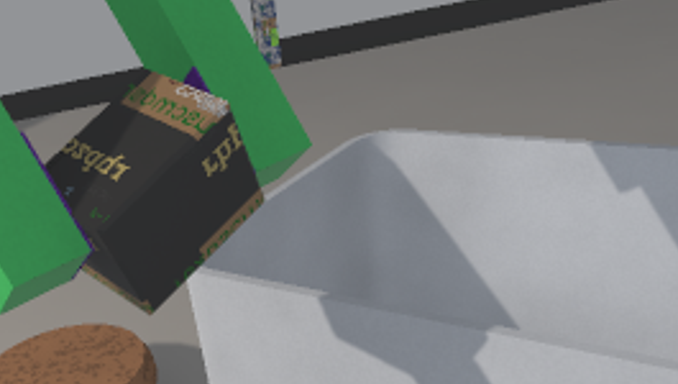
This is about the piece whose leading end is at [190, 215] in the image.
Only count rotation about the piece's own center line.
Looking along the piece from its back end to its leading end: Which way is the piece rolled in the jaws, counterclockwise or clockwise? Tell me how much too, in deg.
21 deg clockwise
